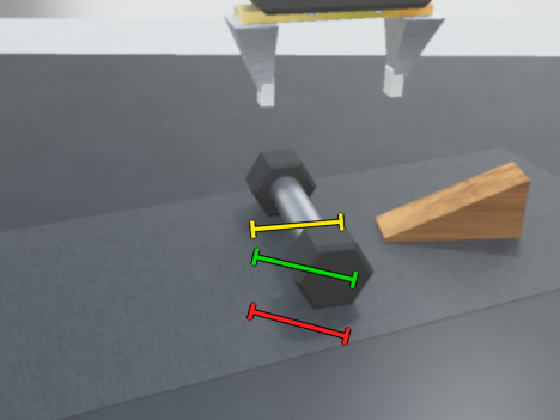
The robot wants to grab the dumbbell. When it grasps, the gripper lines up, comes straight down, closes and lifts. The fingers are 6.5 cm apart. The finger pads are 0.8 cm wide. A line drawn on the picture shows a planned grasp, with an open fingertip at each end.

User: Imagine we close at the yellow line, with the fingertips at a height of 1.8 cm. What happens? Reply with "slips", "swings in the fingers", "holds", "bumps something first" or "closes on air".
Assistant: holds
